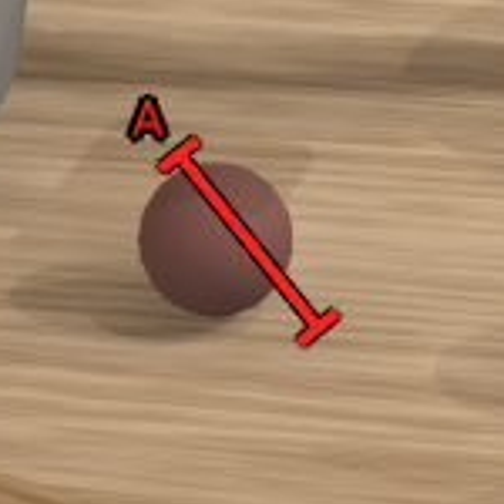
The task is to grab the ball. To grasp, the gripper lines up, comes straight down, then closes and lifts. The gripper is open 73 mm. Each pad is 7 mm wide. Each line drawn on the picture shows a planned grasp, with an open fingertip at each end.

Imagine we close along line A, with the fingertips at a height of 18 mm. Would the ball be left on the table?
No
